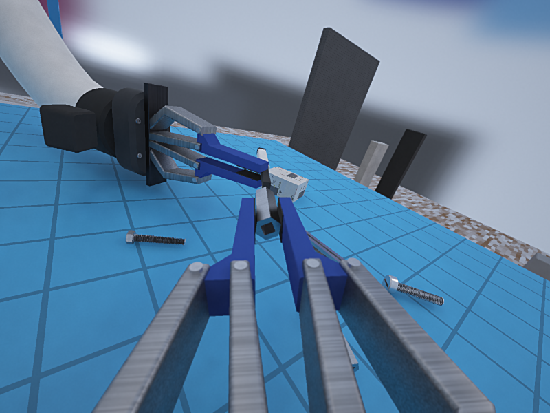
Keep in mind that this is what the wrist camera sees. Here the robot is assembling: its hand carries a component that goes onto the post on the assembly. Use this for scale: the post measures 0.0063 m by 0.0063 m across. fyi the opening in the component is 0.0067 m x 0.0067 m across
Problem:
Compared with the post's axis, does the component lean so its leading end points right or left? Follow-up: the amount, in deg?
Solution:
0°
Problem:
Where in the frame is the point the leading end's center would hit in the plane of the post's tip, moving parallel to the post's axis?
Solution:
(263, 187)
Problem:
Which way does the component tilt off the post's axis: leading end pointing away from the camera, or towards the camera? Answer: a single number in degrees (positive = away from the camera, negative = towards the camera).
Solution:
0
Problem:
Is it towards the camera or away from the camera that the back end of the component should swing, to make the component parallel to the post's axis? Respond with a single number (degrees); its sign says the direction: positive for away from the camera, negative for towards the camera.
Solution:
0
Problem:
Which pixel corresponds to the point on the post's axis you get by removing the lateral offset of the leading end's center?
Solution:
(268, 194)
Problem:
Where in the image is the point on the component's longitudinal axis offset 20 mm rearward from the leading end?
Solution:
(265, 208)
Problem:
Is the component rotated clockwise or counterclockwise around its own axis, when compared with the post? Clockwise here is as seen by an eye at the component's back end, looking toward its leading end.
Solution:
Counterclockwise
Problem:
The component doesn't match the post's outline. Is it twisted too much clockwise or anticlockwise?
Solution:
anticlockwise
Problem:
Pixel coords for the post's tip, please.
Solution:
(266, 185)
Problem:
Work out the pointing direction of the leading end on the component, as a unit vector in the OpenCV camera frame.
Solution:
[-0.07, -0.44, 0.90]
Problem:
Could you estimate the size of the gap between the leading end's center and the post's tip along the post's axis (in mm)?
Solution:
16.5
